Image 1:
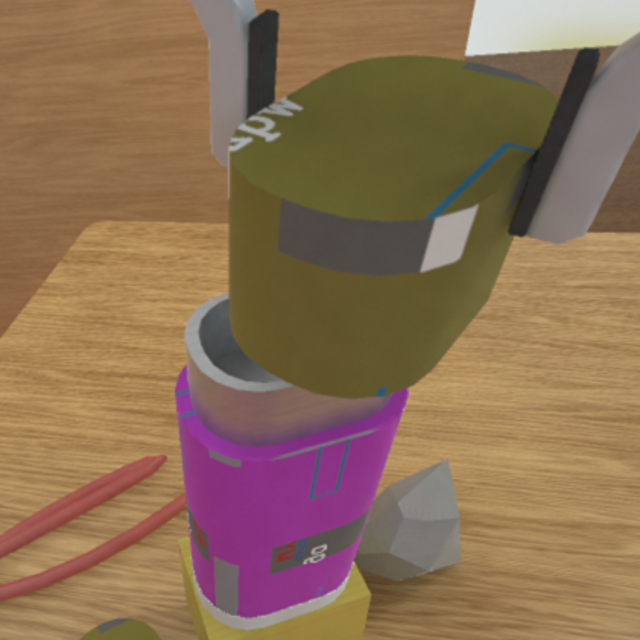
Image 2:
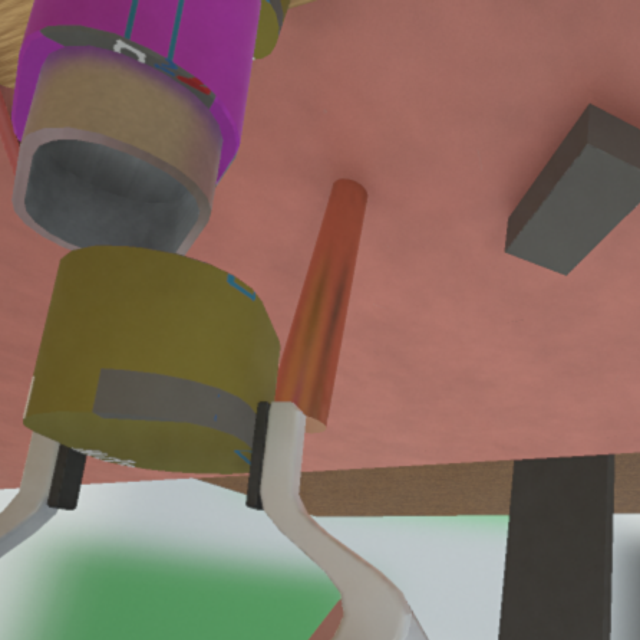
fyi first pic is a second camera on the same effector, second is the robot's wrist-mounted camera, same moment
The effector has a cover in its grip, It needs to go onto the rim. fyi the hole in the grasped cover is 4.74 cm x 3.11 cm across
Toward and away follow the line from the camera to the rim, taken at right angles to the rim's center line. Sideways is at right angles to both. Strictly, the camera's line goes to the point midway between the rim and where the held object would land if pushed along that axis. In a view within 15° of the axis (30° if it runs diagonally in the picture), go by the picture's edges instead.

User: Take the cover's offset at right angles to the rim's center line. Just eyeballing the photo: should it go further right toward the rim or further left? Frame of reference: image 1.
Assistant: It should go further left.

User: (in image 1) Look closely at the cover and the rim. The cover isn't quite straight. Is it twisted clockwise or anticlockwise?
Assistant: anticlockwise

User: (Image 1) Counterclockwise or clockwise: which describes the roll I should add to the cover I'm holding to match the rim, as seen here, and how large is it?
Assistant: Clockwise, 32°.

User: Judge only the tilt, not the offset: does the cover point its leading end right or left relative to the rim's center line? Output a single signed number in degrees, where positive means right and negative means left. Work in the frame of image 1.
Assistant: 0

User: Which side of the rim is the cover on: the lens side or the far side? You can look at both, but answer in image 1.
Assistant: the lens side

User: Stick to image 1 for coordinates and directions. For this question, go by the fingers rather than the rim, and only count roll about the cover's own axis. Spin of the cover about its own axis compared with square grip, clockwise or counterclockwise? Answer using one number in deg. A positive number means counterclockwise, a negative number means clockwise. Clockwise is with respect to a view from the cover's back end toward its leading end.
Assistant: -11

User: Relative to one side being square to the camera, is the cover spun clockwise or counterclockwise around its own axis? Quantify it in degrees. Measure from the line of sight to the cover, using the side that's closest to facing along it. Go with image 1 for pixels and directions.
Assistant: Clockwise, 23°

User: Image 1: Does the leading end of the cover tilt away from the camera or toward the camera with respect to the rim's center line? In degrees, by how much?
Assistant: 0°

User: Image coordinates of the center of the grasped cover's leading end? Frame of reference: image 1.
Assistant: (363, 292)

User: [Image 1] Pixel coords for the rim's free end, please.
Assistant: (297, 325)

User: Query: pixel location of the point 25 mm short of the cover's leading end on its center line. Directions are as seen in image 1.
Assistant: (393, 149)

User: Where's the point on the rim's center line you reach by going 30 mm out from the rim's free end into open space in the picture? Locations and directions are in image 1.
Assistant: (312, 194)

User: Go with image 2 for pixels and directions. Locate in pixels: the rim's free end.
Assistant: (113, 211)

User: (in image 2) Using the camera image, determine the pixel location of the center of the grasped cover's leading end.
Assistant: (186, 314)

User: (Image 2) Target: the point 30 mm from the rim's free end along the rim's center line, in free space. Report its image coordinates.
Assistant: (83, 347)

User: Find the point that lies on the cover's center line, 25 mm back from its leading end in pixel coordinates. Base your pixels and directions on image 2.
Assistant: (167, 431)

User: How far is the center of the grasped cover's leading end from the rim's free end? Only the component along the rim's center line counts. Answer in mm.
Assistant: 19.1 mm

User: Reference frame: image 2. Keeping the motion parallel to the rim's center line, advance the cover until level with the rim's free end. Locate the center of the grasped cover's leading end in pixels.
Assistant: (199, 234)

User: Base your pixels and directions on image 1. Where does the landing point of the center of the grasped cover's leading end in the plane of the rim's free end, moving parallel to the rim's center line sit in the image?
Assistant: (347, 371)
